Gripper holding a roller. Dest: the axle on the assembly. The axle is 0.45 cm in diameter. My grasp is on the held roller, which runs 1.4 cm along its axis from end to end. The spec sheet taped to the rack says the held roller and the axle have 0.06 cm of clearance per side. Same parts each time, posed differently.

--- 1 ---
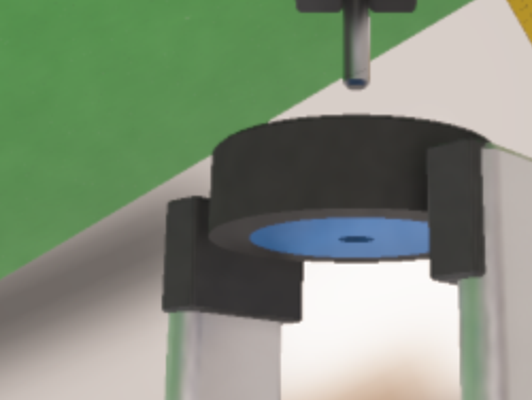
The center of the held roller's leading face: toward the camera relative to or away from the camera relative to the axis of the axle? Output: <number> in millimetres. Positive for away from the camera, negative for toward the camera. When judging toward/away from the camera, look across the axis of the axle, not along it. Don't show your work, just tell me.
0.0

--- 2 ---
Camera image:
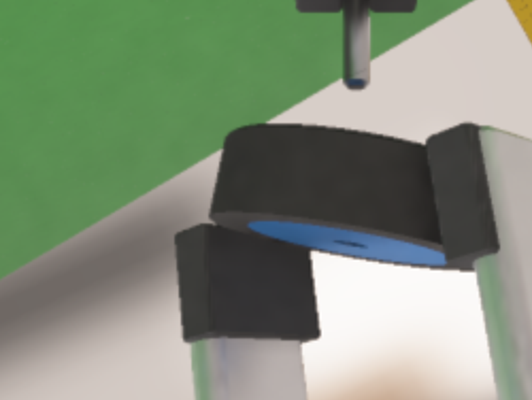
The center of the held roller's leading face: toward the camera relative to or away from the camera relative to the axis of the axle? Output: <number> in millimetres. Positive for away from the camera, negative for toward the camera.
+2.7

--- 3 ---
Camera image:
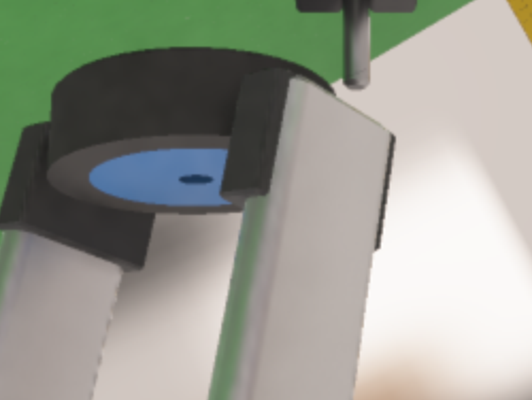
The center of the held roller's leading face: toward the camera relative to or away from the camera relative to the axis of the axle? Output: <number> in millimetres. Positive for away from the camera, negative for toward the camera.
+2.9

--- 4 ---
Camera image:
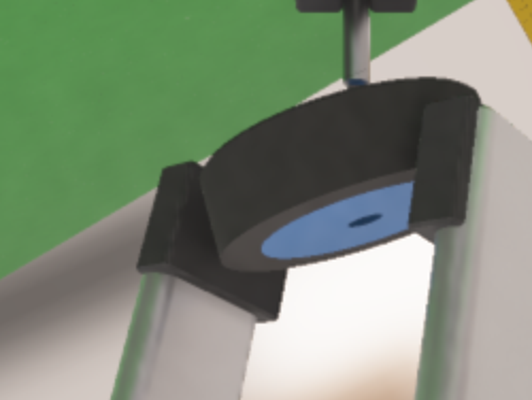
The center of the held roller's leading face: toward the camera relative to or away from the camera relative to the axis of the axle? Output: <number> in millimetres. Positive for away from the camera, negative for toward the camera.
-2.9

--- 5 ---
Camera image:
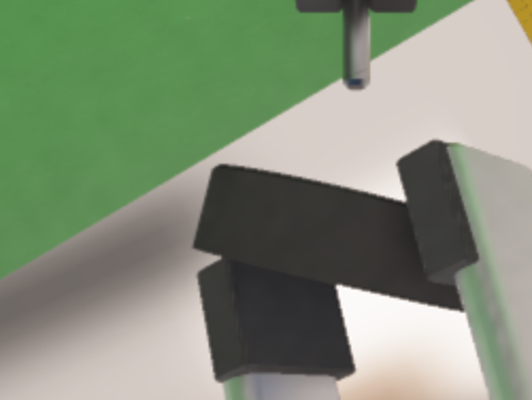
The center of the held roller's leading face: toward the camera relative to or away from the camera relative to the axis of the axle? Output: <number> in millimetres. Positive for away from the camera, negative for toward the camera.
+3.6

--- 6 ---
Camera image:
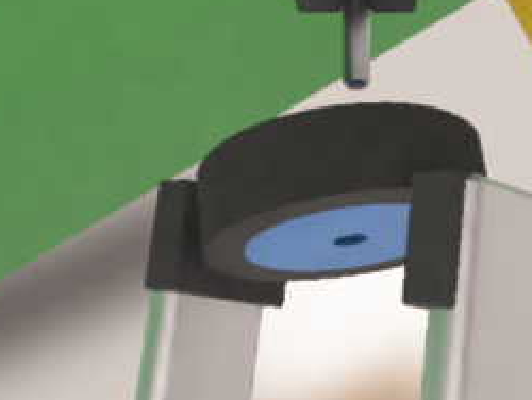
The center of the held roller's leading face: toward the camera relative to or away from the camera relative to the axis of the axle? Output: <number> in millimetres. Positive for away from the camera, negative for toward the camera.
+1.6

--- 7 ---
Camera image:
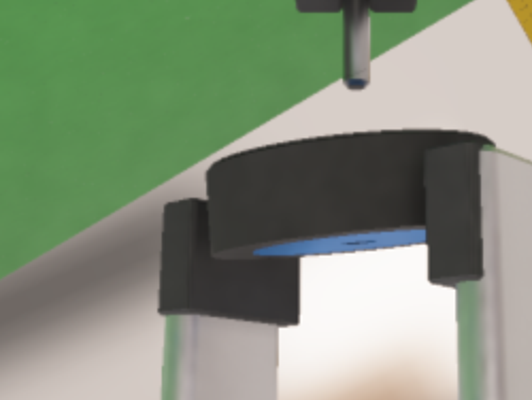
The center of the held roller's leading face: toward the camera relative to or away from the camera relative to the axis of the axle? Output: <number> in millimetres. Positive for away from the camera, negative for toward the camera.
-1.3

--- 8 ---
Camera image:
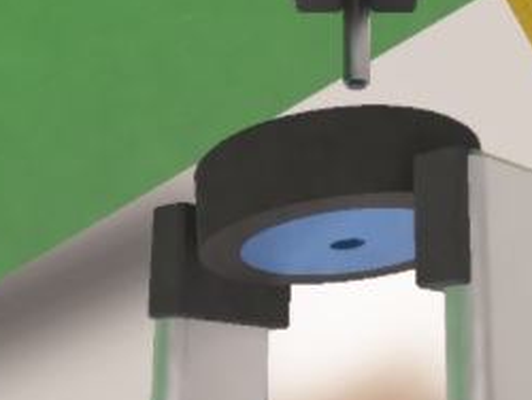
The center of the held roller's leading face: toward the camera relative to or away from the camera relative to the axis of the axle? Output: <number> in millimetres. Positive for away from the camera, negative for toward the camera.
+0.6
